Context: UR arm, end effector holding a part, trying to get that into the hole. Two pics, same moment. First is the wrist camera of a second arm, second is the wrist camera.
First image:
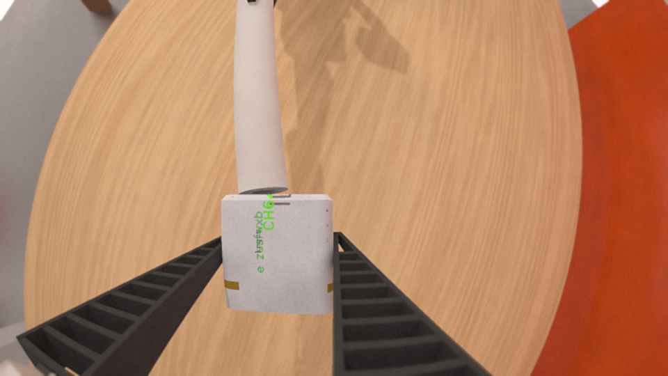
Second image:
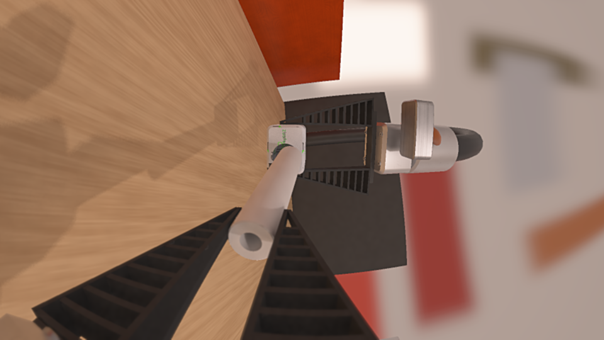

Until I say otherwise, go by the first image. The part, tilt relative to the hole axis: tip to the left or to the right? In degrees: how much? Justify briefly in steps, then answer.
Tip at (263, 191)
50 mm back along its center line: (256, 94)
If it were straight, that would be at (267, 90)
The difference has a component of 11.5 px to the left
At about 1.97 px/mm, that's 11.5 / 1.97 = 5.8 mm
Its back end leans asin(5.8 / 50) = 7° that way, so its tip points to the right
So: right, 7°
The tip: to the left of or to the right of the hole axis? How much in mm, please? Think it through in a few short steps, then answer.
Tip at (263, 191), hole at (268, 196)
Gap along the axis ≈ 1.8 mm
Pushed straight in, it lands at (263, 195)
Its miss has a component of 4.4 px to the left
Scale that way ≈ 2.12 px/mm
Offset = 4.4 / 2.12 = 2.1 mm
So: left, 2.1 mm
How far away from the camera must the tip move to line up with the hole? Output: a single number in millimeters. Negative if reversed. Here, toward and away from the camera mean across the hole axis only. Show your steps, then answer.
Tip at (263, 191), hole at (268, 196)
Gap along the axis ≈ 1.8 mm
Pushed straight in, it lands at (263, 195)
Its miss has a component of 0.5 px nearer to the camera
Scale that way ≈ 0.1 px/mm
Offset = 0.5 / 0.1 = 5.0 mm
So: 5.0
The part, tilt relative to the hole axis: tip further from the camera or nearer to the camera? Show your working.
Tip at (263, 191)
50 mm back along its center line: (256, 94)
If it were straight, that would be at (267, 90)
The difference has a component of 3.5 px further from the camera
At about 0.82 px/mm, that's 3.5 / 0.82 = 4.3 mm
Its back end leans asin(4.3 / 50) = 5° that way, so its tip points nearer to the camera
So: nearer
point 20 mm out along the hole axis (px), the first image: (268, 155)
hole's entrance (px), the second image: (285, 156)
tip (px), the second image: (290, 157)
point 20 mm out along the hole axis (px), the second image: (282, 159)
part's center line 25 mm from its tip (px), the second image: (286, 165)
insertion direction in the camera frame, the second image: [0.04, -0.20, 0.98]
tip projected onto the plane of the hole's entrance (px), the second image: (290, 157)
